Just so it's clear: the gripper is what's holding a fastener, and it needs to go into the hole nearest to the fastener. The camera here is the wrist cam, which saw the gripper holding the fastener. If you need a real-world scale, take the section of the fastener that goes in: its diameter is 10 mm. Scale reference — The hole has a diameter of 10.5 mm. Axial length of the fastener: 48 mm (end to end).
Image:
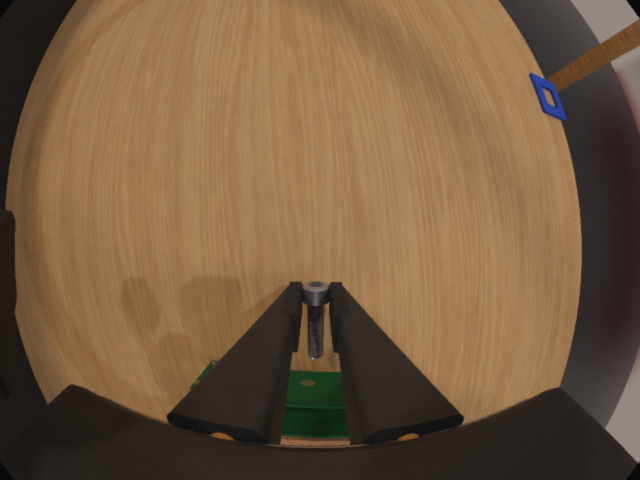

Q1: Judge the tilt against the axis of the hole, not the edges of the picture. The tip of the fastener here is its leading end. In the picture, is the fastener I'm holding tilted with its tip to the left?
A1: No
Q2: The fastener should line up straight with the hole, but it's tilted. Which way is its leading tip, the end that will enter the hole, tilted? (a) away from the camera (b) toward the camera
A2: a
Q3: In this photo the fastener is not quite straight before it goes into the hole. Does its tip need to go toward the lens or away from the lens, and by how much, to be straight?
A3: Toward the lens, 9°
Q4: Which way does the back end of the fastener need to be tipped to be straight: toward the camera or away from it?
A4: The back end needs to be tipped away from the camera.
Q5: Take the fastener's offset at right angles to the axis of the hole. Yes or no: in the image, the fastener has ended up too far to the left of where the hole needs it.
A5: No
